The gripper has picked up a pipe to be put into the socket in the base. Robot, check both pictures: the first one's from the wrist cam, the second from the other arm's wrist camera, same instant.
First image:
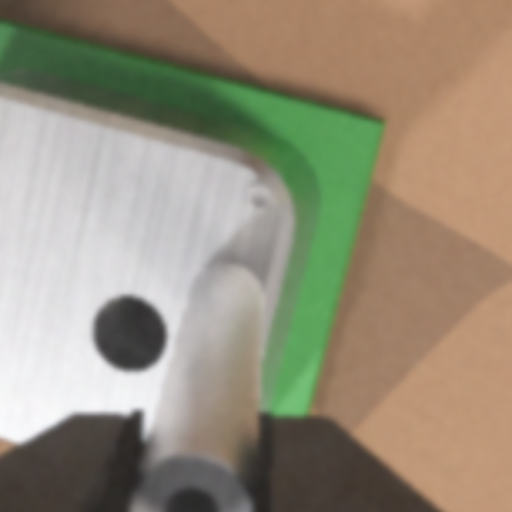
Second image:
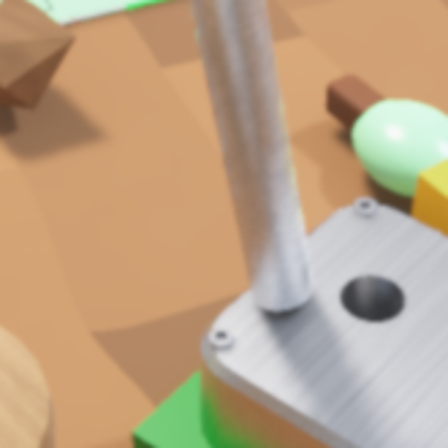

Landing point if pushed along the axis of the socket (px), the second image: x=282, y=294
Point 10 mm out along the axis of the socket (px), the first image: x=108, y=350
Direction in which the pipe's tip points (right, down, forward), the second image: [0.13, 0.68, 0.72]
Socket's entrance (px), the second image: x=372, y=298
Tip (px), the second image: x=282, y=289
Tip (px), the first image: x=225, y=300

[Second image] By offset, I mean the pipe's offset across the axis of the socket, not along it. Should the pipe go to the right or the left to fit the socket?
It should go to the right.

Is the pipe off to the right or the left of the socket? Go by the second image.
It's off to the left.

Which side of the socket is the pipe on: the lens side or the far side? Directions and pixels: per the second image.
the lens side

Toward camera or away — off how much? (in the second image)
1.3 mm toward the camera.
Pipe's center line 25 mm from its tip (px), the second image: x=259, y=172
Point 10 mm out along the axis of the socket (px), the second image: x=378, y=257
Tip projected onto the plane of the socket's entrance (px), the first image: x=227, y=298

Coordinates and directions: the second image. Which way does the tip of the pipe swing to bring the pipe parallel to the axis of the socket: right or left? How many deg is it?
11.5° left

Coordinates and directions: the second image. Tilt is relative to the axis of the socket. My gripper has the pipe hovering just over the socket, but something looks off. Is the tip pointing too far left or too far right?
Too far right.
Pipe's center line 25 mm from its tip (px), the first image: x=218, y=343

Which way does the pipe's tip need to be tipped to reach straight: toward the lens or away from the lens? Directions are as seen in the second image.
Away from the lens, by 3.3°.

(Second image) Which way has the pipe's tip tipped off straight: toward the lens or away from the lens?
Toward the lens, by 3.3°.
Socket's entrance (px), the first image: x=129, y=334

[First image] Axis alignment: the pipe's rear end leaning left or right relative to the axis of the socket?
Right
